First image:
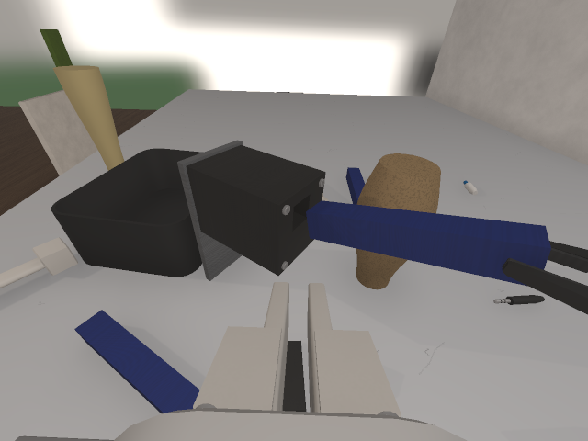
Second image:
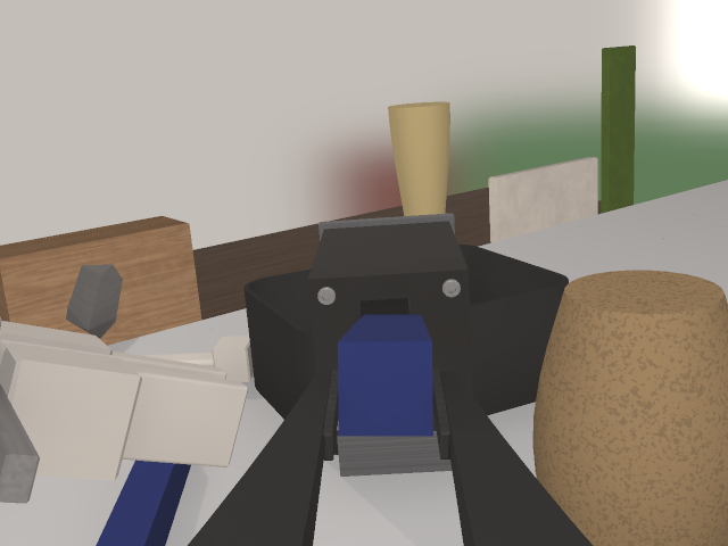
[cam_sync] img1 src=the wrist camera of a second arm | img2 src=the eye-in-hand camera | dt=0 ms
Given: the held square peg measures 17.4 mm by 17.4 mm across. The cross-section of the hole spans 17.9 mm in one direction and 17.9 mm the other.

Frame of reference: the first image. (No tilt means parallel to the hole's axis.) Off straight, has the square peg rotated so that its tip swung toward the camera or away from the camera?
Away from the camera
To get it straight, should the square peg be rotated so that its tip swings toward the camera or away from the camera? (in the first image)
Toward the camera
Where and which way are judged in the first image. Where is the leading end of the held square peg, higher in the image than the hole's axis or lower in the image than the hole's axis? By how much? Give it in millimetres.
0 mm
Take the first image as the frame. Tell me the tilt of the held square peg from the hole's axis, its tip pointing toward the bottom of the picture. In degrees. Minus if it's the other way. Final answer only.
11
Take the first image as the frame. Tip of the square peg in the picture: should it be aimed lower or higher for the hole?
higher
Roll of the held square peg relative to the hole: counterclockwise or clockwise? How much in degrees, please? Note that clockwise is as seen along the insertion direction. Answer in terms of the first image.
Clockwise, 3°
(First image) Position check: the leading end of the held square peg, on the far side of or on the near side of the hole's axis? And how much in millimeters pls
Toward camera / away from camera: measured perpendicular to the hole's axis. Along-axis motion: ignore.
Far side, 4 mm
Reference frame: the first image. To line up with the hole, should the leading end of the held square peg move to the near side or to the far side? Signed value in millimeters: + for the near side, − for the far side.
4
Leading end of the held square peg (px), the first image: (315, 219)
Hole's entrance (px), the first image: (301, 212)
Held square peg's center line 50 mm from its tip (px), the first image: (401, 233)
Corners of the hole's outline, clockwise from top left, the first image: (293, 206), (310, 194), (307, 217), (292, 231)
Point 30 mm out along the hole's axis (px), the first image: (346, 231)
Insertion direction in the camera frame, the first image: [-0.83, -0.36, 0.43]
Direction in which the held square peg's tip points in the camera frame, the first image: [-0.80, -0.14, 0.58]
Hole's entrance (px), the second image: (383, 326)
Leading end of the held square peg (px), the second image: (392, 343)
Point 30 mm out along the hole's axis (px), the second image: (383, 361)
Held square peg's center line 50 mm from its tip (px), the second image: (389, 360)
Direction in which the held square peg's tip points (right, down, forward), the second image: [0.05, 0.00, 1.00]
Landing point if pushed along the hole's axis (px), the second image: (392, 333)
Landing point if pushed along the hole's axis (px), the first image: (303, 213)
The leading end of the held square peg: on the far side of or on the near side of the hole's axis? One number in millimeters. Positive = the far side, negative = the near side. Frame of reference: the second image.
2
